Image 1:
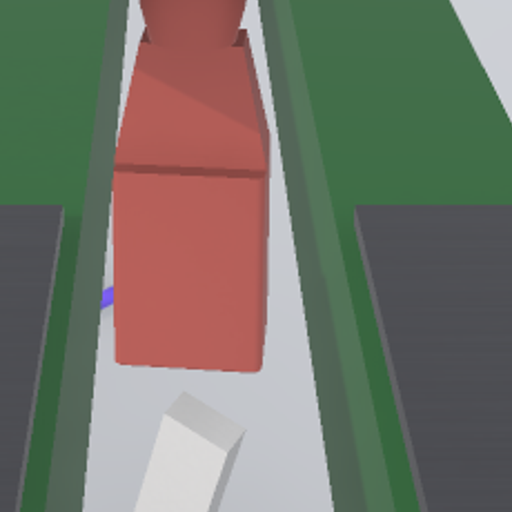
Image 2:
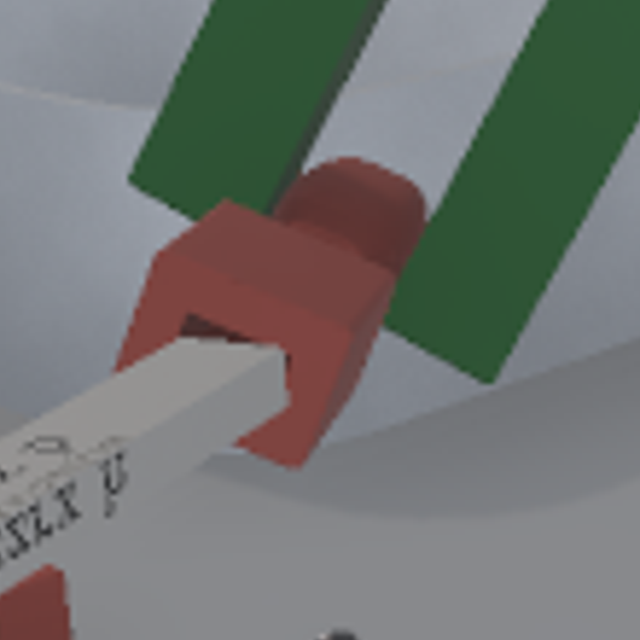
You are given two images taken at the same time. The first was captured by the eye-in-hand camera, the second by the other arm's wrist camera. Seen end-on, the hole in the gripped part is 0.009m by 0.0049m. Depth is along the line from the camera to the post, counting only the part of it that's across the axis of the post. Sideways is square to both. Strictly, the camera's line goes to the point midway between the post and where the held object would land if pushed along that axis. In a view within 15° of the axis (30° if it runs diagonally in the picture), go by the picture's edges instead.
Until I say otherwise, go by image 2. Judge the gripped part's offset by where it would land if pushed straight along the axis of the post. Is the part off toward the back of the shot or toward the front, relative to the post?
Toward the back
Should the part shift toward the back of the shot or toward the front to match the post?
Toward the front
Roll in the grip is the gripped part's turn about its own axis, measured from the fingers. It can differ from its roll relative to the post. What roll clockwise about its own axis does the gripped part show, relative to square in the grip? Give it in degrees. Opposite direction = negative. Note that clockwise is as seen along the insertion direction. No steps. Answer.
+6
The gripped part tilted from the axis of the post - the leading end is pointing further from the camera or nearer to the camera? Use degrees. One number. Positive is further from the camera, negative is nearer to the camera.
-18
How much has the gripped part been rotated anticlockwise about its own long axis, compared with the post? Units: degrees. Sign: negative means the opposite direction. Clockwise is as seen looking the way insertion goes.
+23
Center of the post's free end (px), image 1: (205, 421)
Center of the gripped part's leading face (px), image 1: (192, 340)
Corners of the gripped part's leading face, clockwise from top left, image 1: (129, 307), (267, 315), (261, 375), (113, 365)
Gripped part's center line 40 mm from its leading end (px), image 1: (193, 16)
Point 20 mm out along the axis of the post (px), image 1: (246, 296)
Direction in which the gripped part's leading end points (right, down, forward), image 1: [0.00, 0.96, 0.29]
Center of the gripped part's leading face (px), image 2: (229, 362)
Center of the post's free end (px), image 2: (234, 371)
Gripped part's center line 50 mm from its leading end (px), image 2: (335, 249)
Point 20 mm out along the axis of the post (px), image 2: (353, 300)
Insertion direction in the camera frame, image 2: [-0.36, 0.41, -0.84]
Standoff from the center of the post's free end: 8 mm
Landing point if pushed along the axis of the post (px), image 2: (178, 392)
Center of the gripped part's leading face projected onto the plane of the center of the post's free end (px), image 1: (177, 388)
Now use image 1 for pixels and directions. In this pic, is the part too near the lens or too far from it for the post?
Too far
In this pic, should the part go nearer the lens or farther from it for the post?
Nearer
